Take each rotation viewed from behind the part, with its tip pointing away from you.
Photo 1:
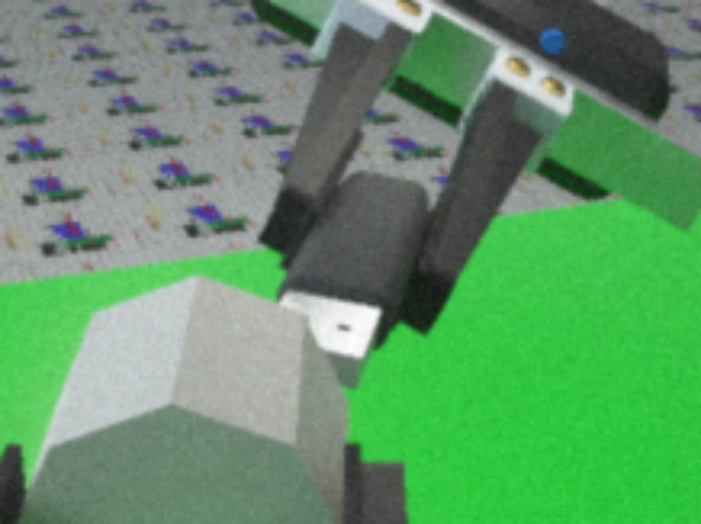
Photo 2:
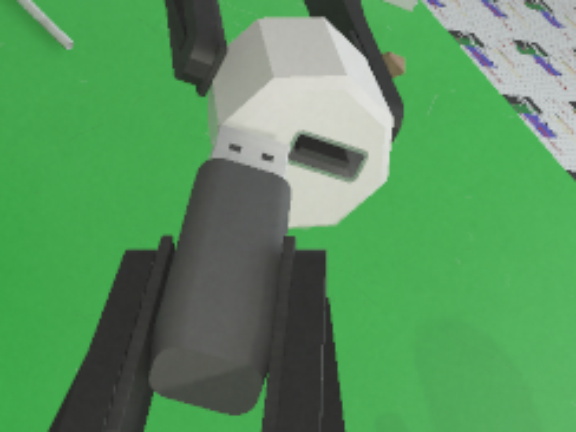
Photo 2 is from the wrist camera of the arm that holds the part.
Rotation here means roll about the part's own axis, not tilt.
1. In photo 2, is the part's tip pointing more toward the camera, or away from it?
Away

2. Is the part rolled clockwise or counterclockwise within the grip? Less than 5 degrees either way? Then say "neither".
Clockwise

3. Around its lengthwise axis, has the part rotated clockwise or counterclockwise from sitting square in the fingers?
Clockwise
